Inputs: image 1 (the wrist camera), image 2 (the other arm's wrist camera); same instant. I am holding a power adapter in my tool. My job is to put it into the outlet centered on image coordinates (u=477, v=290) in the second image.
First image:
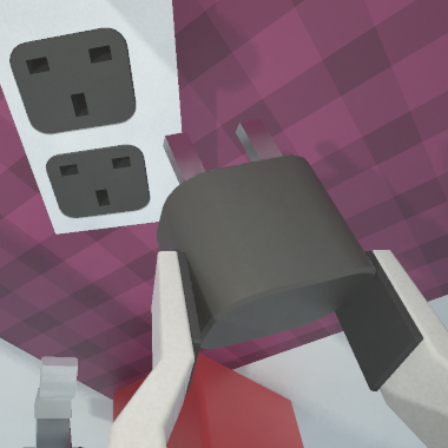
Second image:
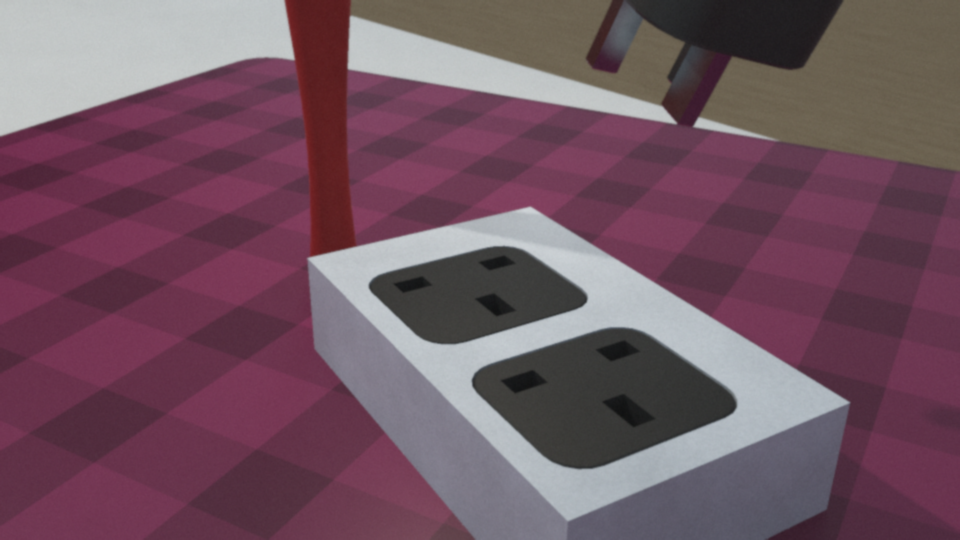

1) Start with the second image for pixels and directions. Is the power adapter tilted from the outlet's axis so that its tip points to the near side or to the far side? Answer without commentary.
Far side
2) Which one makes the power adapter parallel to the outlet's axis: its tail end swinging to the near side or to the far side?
Far side
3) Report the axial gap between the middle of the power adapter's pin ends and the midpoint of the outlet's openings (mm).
39.7
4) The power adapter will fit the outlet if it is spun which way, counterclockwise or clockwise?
counterclockwise
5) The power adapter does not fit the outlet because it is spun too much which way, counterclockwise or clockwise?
clockwise
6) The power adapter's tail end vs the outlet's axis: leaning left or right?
Right
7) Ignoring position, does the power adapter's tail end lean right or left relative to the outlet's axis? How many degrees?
21 degrees right
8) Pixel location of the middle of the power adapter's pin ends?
(660, 98)
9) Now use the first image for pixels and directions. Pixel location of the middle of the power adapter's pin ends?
(203, 153)
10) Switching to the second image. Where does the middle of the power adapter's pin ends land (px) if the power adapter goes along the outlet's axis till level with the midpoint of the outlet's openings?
(644, 265)
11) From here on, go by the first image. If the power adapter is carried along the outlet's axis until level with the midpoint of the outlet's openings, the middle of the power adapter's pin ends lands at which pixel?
(189, 89)
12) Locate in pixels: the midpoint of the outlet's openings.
(75, 86)
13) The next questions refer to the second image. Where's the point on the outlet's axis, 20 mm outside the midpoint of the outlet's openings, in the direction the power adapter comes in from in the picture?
(478, 206)
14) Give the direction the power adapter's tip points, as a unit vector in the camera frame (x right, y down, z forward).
[-0.35, 0.77, 0.53]
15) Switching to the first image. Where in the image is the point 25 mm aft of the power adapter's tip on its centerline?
(237, 222)
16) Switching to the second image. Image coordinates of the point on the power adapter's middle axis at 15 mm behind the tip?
(693, 35)
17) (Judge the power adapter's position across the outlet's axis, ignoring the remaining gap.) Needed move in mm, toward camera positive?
17.0 mm
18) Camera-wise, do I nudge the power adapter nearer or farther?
nearer
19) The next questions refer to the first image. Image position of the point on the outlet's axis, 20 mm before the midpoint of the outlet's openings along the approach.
(71, 115)
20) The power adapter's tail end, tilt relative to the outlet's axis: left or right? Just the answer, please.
Right
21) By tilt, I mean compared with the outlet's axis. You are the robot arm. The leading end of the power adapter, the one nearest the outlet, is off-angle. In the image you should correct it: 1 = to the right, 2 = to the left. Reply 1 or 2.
1
